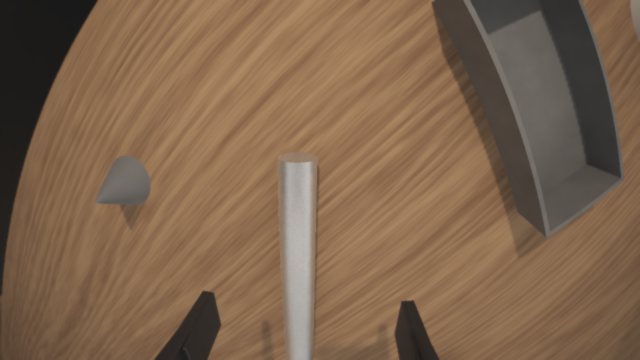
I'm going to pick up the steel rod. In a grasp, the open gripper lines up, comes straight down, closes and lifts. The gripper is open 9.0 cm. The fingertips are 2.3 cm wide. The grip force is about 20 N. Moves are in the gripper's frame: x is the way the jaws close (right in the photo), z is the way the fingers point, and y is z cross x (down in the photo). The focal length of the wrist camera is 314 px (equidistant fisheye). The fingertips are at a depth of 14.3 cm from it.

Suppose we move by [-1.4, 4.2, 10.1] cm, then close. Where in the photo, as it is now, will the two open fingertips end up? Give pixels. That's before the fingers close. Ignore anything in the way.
[245, 264] and [353, 269]

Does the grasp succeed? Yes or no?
Yes
